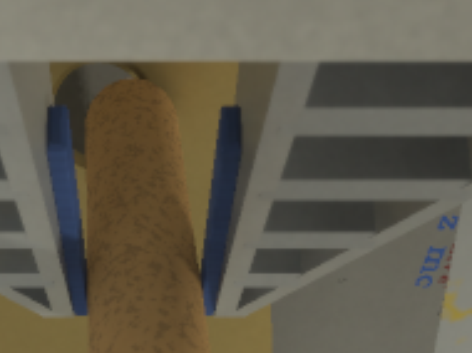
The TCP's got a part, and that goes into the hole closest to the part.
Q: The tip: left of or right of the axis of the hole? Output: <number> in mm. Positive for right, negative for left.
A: 5
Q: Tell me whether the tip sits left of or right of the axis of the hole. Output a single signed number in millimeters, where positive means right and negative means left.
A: 5
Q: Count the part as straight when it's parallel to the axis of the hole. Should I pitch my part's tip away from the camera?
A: Yes.
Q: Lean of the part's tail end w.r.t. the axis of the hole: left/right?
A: Right
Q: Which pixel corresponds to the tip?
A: [131, 127]
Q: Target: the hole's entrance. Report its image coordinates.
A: [100, 118]
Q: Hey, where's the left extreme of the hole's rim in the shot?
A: [52, 114]
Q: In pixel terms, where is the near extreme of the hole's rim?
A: [102, 65]
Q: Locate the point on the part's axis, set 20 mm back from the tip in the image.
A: [137, 207]
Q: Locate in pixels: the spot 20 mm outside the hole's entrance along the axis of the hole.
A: [95, 185]
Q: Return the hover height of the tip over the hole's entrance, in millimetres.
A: 2
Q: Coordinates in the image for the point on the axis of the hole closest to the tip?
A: [100, 126]
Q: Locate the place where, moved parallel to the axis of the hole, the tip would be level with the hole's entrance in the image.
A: [131, 120]
